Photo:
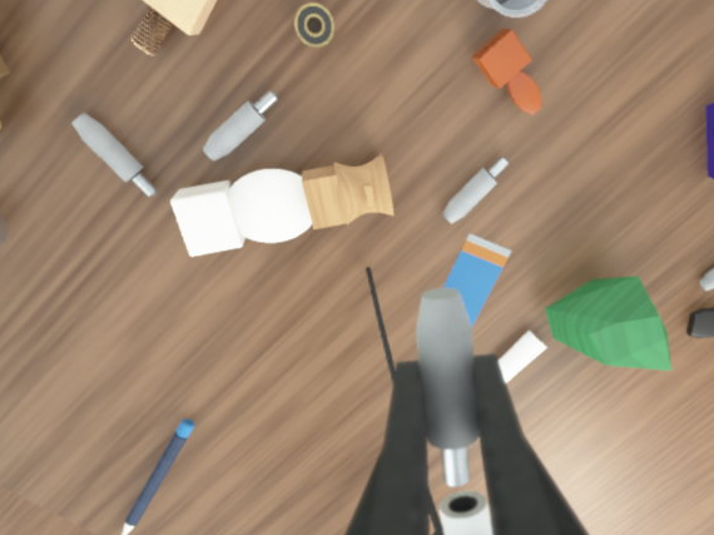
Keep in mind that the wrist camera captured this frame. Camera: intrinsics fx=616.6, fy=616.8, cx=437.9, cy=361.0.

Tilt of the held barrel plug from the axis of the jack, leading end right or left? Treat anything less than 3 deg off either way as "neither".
left
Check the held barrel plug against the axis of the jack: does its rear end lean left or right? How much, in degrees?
4 deg right
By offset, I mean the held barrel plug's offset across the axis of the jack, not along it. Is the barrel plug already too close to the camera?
No
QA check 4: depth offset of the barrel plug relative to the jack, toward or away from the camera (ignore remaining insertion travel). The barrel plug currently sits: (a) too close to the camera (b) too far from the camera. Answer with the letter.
b
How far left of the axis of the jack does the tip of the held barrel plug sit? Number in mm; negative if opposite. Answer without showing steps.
+0.4
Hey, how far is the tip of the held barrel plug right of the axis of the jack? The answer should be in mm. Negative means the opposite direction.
-0.4
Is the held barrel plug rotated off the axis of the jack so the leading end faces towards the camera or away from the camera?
away
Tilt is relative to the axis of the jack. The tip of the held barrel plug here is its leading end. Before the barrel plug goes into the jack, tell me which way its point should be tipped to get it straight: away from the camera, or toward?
Toward
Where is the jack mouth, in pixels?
(463, 504)
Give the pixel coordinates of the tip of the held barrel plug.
(456, 481)
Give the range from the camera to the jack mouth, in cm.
13.1 cm
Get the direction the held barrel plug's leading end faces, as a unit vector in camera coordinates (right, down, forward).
[0.08, 0.91, 0.41]
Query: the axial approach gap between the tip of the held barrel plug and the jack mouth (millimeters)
4.5
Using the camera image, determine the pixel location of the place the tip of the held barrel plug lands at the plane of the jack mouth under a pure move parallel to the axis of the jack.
(460, 500)
